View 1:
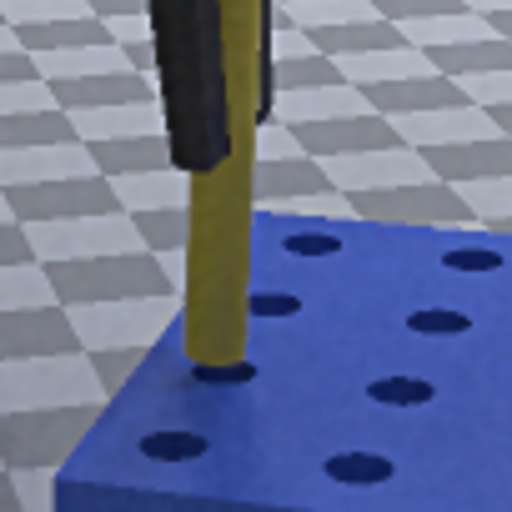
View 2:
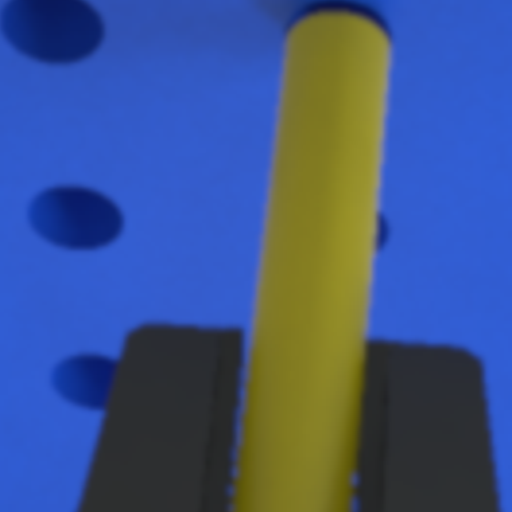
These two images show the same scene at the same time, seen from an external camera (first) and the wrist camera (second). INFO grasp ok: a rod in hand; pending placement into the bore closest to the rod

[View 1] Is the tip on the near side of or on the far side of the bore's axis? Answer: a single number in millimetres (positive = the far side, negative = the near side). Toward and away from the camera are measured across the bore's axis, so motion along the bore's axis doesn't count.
0.4
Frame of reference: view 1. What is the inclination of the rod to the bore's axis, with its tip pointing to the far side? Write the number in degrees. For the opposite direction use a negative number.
2.0
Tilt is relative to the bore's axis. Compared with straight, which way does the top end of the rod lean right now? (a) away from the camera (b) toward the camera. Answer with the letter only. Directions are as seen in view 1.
b
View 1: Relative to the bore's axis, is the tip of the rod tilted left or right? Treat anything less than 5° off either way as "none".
none
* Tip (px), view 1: (214, 351)
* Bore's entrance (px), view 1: (224, 371)
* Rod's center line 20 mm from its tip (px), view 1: (221, 193)
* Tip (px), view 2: (337, 48)
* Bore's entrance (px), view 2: (338, 37)
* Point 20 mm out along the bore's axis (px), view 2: (320, 245)
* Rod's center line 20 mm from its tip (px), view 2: (315, 273)
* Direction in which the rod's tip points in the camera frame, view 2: [0.09, -0.74, 0.66]
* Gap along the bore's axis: 2.3 mm
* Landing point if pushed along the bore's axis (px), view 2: (339, 26)
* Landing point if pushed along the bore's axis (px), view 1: (215, 370)
